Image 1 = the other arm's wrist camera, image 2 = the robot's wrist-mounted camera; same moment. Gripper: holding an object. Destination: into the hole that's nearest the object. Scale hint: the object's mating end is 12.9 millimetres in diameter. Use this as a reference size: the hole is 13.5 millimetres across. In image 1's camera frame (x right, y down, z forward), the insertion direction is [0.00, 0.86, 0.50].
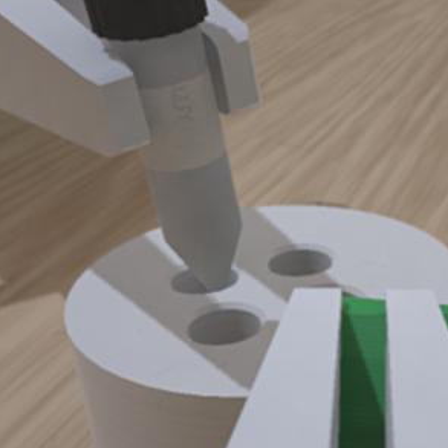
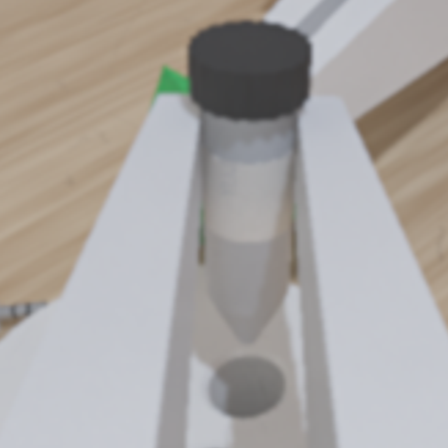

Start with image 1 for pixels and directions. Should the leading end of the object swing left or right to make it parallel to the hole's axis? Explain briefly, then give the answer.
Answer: Leading end at x=217, y=286
30 mm back along its center line: x=177, y=127
If it were straight, that would be at x=195, y=117
The difference has a component of 18.9 px left
At about 6.66 px/mm, that's 18.9 / 6.66 = 2.8 mm
Its back end leans asin(2.8 / 30) = 5° that way, so its leading end points right
Final answer: left

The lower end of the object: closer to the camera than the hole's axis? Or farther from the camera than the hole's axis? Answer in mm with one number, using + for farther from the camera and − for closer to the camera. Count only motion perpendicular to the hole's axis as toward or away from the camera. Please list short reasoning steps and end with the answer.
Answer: Image 1: leading end at x=217, y=286, hole at x=223, y=322
Image 2: leading end at x=247, y=337, hole at x=245, y=382
Let g be the gap along the axis, d the offset away from image 1's camera, and s the offset to the right in image 1
s ≈ -0.3 mm
In image 1 it looks 6.3 mm out along the axis: 0.87 g + 0.5 d = 6.3
In image 2 it looks 7.2 mm out along the axis: 0.61 g - 0.66 d + 0.43 s = 7.2
Solving: g = 8.9 mm, d = -2.9 mm
Final answer: -2.9

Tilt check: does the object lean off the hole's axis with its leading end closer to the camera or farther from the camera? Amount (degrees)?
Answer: farther, 6°
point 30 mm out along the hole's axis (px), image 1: x=203, y=165
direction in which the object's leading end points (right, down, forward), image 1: [0.07, 0.79, 0.61]
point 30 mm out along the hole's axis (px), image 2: x=219, y=259
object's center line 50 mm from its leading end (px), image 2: x=250, y=64
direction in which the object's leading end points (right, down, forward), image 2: [-0.03, 0.86, 0.52]
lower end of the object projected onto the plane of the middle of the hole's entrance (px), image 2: x=253, y=370
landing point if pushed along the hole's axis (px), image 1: x=223, y=330

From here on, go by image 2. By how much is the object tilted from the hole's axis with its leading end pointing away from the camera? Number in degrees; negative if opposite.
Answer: -2

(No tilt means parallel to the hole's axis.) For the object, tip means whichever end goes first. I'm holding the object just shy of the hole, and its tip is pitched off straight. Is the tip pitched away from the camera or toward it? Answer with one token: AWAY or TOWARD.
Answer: TOWARD
